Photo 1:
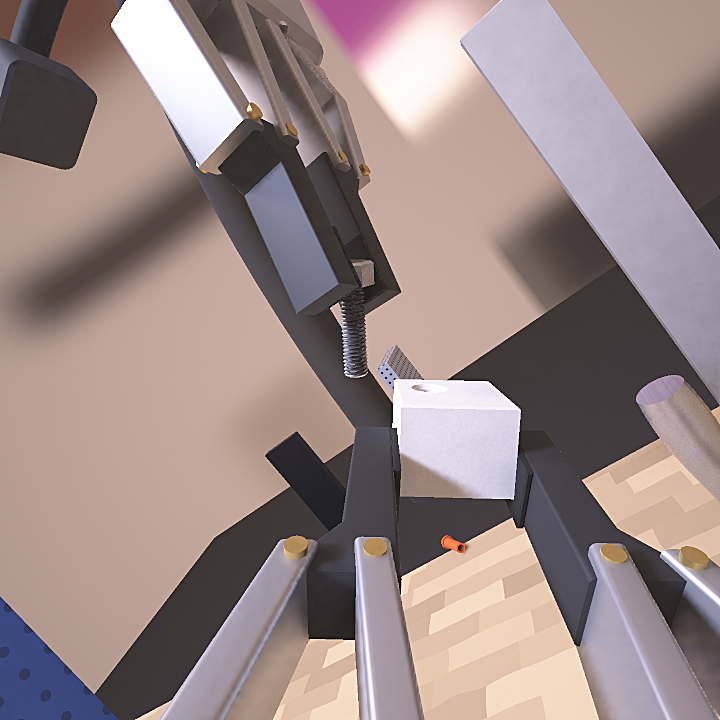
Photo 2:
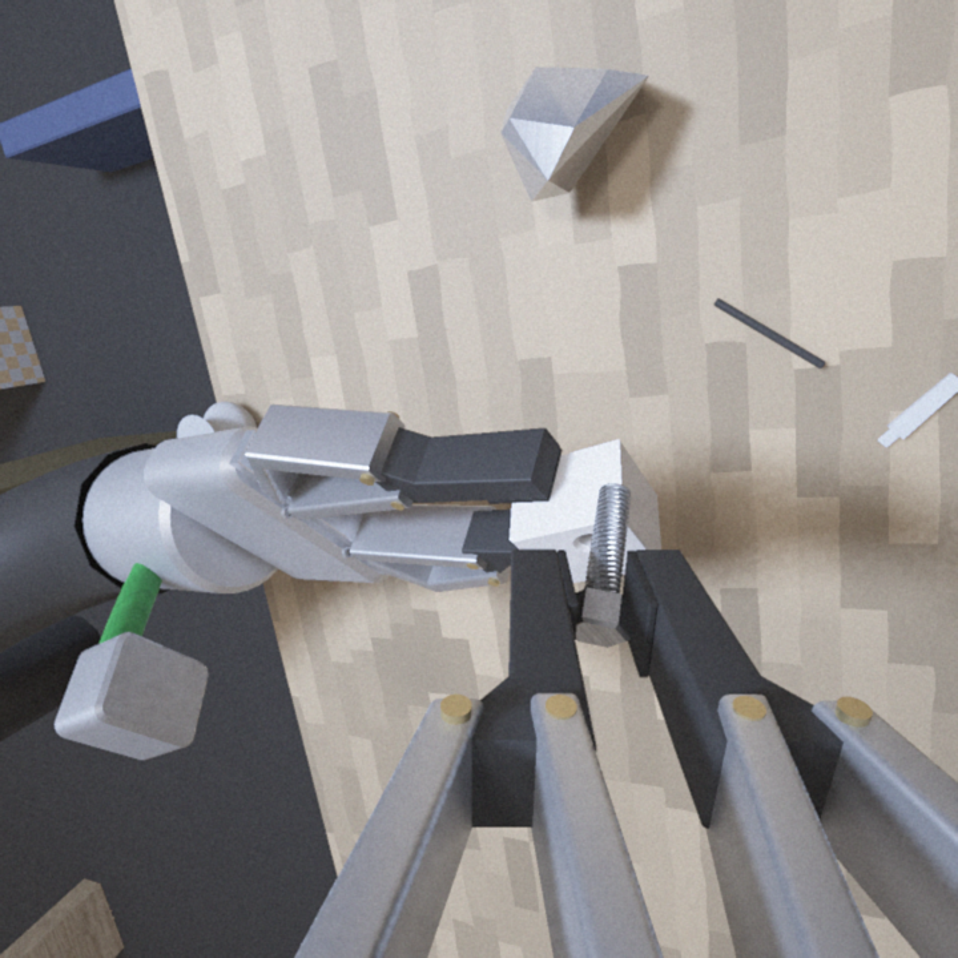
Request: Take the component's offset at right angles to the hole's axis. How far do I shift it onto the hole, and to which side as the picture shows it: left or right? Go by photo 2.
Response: 5.9 mm to the left
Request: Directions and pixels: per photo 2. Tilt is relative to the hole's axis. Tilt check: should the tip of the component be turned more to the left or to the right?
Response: left
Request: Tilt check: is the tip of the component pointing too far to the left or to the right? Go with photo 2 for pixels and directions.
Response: right
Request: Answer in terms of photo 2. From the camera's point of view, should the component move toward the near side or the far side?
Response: Toward the far side.
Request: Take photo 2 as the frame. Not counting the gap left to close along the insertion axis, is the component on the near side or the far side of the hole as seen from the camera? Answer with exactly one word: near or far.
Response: near
